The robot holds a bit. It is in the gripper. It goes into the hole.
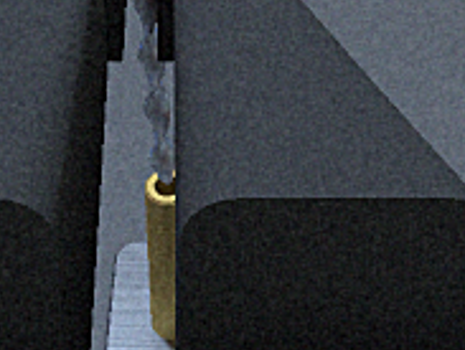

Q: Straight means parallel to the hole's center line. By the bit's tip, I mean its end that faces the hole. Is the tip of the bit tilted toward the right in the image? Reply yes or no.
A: yes
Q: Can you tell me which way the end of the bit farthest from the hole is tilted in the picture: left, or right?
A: Left
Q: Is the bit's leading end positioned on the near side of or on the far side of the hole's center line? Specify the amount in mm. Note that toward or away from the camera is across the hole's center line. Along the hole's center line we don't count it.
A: near side, 9.6 mm
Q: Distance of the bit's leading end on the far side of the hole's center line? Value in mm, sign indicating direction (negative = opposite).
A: -9.6
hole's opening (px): (167, 185)
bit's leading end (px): (163, 175)
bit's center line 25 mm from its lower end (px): (148, 25)
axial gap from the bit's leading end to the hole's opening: 12.5 mm
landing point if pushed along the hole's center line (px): (165, 240)
